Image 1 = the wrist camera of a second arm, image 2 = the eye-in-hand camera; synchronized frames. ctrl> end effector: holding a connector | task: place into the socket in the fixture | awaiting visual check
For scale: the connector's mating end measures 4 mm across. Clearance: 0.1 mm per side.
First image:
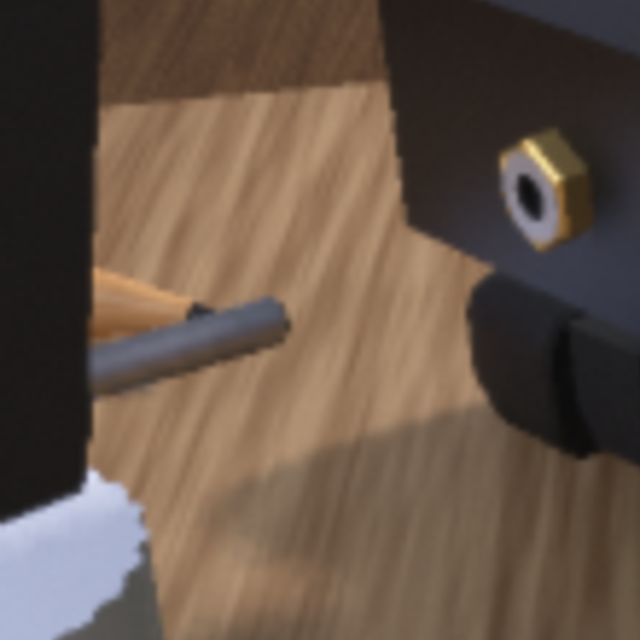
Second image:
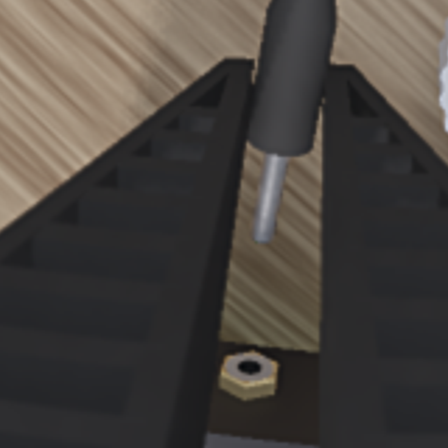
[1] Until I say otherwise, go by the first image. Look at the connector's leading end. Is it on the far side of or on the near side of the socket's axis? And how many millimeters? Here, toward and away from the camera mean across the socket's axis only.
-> 1.5 mm to the far side
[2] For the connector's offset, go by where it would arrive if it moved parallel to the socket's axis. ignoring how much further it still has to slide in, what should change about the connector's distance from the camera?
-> make it closer
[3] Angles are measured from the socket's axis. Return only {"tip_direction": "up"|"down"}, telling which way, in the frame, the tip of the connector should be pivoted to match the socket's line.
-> {"tip_direction": "up"}
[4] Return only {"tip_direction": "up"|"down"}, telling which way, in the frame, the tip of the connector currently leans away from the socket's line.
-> {"tip_direction": "down"}
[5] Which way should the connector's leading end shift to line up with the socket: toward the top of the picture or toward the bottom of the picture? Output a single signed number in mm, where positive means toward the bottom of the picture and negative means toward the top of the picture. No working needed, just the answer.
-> -1.9
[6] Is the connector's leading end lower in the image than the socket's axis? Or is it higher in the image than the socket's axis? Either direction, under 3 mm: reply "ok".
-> ok
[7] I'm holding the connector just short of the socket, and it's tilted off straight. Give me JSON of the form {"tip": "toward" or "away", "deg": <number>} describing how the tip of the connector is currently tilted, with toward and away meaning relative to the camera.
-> {"tip": "toward", "deg": 4}
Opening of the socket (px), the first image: (530, 197)
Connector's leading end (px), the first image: (282, 318)
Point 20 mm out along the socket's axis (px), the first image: (327, 275)
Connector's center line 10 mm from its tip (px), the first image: (165, 353)
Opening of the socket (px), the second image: (249, 367)
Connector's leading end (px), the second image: (261, 238)
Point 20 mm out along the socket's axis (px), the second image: (255, 268)
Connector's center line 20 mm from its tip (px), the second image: (281, 128)
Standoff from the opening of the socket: 24.3 mm
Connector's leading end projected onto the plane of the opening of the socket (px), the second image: (254, 359)
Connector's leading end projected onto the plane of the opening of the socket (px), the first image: (530, 221)
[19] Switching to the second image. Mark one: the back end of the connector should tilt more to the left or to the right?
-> left
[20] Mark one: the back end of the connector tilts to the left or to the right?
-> right
